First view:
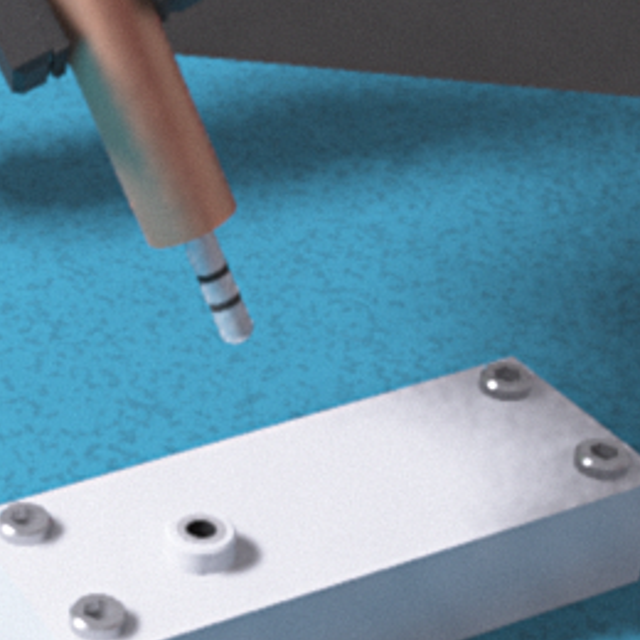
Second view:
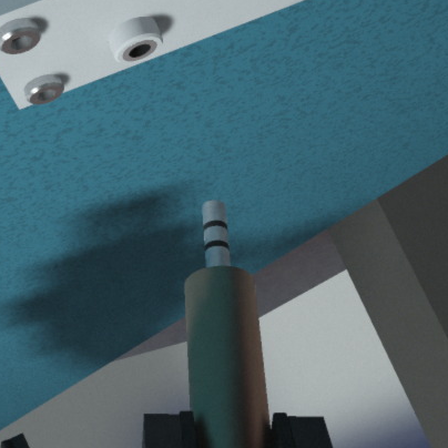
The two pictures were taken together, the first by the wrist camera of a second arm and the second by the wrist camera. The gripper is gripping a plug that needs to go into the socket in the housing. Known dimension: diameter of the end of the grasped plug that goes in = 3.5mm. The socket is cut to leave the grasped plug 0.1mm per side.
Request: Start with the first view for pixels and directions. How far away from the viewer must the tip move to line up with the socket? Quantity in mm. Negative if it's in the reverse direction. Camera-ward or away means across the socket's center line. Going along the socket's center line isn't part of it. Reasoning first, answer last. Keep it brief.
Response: The first view: tip at (240, 337), socket at (201, 529)
The second view: tip at (213, 204), socket at (139, 50)
Let g be the gap along the axis, d the offset away from the first view's camera, and s the offset to the right in the first view
s ≈ 2.3 mm
In the first view it looks 21.0 mm out along the axis: 0.78 g + 0.62 d = 21.0
In the second view it looks 25.6 mm out along the axis: 0.89 g - 0.35 d + 0.29 s = 25.6
Solving: g = 27.7 mm, d = -0.9 mm
=> 0.9

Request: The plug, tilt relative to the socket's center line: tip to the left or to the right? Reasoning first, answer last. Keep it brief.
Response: Tip at (240, 337)
30 mm back along its center line: (132, 86)
If it were straight, that would be at (266, 77)
The difference has a component of 133.9 px to the left
At about 10.18 px/mm, that's 133.9 / 10.18 = 13.2 mm
Its tail end leans asin(13.2 / 30) = 26° that way, so its tip points to the right
=> Right

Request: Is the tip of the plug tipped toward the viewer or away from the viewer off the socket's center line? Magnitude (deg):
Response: Toward, 7°

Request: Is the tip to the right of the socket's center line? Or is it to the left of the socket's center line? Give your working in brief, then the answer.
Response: Tip at (240, 337), socket at (201, 529)
Gap along the axis ≈ 27.5 mm
Pushed straight in, it lands at (220, 536)
Its miss has a component of 20.1 px to the right
Scale that way ≈ 8.67 px/mm
Offset = 20.1 / 8.67 = 2.3 mm
=> Right
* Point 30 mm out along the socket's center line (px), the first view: (221, 311)
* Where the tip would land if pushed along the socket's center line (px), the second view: (148, 53)
